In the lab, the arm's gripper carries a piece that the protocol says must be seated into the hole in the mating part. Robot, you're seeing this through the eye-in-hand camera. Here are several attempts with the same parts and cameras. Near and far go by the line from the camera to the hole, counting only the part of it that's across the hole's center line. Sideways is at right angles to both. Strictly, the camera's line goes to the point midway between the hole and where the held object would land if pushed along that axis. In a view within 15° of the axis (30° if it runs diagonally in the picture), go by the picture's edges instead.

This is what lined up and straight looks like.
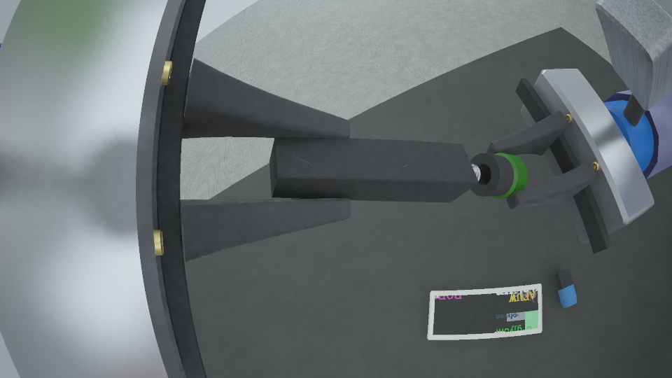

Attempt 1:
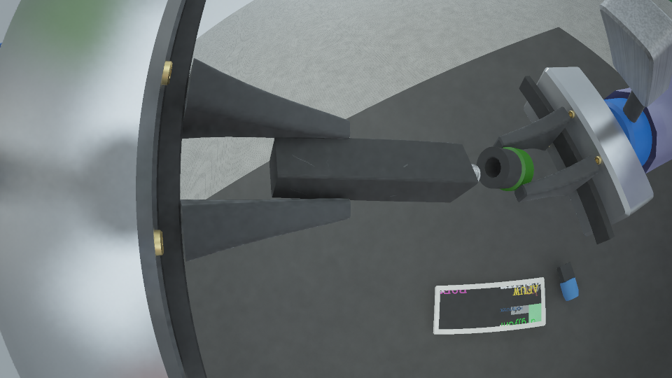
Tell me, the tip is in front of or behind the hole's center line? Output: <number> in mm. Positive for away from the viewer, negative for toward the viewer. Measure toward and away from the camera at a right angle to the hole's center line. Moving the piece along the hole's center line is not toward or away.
+1.2
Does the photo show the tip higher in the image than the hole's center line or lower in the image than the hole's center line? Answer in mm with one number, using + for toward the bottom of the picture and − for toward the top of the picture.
+4.0
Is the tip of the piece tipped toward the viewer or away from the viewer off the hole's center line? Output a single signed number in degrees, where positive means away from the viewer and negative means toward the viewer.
-1
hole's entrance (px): (492, 167)
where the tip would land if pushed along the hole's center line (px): (489, 175)

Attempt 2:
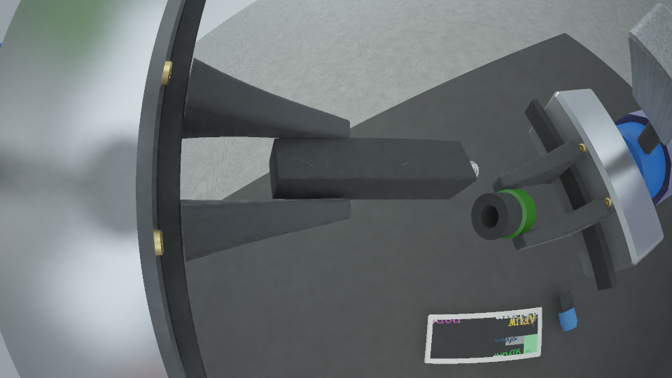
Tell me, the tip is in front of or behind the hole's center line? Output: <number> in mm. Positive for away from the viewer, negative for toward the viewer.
+9.8
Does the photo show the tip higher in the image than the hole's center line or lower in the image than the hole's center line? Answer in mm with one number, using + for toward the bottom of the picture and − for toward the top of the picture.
-21.9
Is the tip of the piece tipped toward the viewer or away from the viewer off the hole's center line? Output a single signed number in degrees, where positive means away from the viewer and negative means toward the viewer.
0
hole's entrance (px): (488, 216)
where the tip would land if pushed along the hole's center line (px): (471, 170)

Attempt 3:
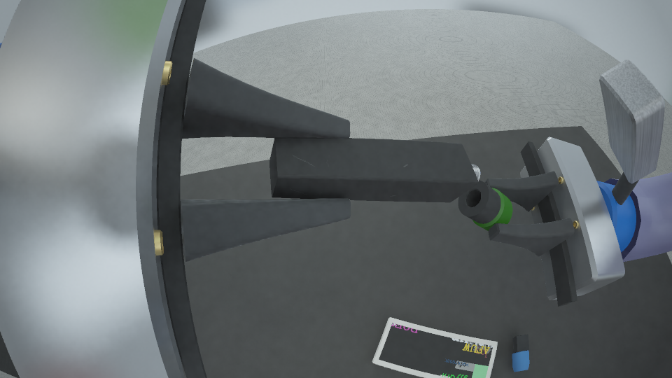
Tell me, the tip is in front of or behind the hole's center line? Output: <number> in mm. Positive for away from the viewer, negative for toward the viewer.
-9.7
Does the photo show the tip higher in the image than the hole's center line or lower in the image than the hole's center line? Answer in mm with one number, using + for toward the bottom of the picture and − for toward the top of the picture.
-10.4
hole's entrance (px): (473, 198)
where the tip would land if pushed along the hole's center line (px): (493, 189)

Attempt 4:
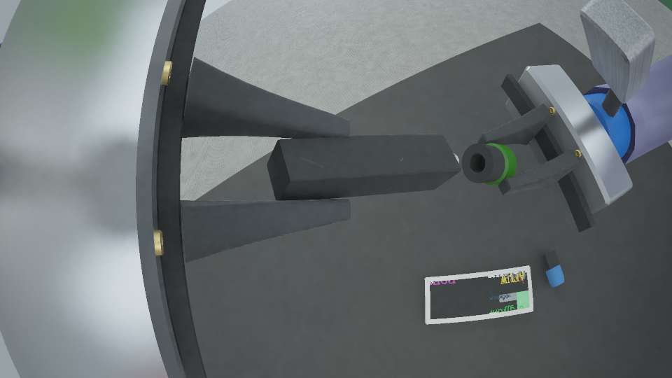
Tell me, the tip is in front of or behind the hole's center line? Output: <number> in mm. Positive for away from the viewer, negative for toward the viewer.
+4.8
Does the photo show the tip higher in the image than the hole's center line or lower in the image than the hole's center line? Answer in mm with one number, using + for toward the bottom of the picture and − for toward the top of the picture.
-0.2
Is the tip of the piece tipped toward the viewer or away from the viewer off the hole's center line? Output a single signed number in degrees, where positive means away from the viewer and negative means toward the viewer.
+7
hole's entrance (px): (476, 163)
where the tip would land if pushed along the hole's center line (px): (470, 162)

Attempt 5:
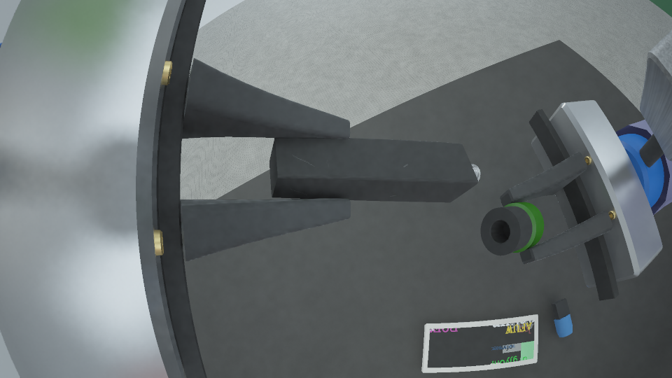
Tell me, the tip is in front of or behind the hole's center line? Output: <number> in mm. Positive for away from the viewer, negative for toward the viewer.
+13.4
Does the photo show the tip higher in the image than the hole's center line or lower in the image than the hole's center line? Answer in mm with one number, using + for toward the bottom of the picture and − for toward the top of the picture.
-27.6
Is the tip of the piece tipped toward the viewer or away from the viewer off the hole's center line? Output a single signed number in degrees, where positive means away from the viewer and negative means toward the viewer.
-4
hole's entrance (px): (499, 231)
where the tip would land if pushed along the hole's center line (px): (473, 174)

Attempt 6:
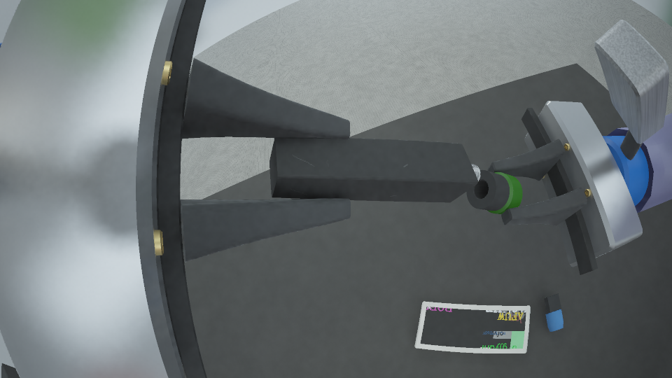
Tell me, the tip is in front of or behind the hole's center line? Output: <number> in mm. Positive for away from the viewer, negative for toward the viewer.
-8.8
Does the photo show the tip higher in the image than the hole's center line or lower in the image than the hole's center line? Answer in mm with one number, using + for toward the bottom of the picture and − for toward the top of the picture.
-6.7
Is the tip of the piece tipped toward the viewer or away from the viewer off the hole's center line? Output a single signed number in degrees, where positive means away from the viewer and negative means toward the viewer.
+3
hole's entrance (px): (480, 189)
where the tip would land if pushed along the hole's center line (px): (495, 180)

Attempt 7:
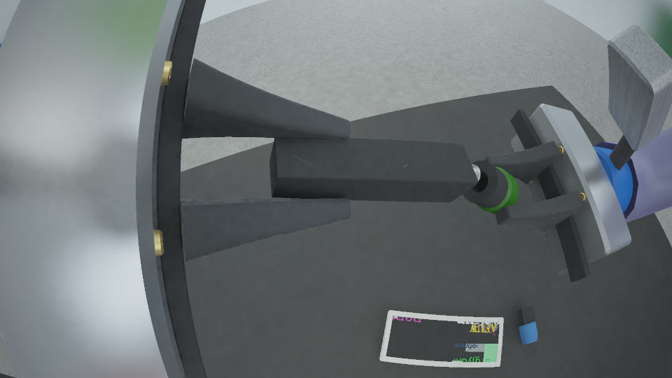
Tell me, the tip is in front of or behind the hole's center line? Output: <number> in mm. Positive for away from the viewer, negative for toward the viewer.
+1.4
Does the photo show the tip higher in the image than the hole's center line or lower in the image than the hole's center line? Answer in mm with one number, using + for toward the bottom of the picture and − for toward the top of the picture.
-2.0
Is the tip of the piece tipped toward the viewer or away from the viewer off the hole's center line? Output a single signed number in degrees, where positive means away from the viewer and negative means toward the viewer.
-3
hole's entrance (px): (478, 181)
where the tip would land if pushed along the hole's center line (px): (478, 176)
